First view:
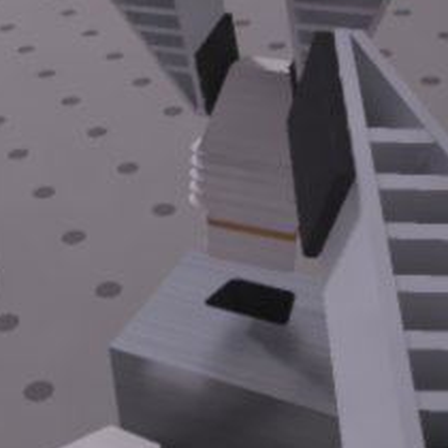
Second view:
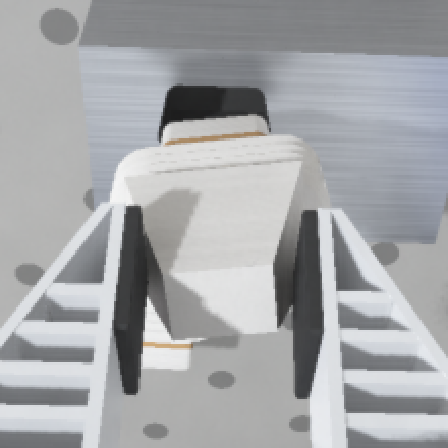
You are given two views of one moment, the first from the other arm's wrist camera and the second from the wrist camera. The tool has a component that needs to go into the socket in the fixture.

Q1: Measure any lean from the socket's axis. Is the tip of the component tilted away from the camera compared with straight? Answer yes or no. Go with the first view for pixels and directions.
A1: no
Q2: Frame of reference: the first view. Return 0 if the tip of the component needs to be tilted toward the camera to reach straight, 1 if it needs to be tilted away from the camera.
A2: 1
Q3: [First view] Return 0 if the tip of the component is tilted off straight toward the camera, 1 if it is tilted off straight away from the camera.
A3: 0
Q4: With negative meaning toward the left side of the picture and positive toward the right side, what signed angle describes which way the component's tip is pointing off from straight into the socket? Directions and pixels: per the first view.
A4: -6°
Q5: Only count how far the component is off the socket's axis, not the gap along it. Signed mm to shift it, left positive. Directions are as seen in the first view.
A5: 1.0 mm
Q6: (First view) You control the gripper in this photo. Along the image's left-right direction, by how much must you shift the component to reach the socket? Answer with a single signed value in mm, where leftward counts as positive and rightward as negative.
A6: +1.0 mm
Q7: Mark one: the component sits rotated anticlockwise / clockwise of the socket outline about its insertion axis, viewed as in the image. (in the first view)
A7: anticlockwise
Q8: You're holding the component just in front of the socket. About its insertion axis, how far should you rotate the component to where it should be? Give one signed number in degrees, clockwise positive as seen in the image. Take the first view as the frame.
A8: +7°
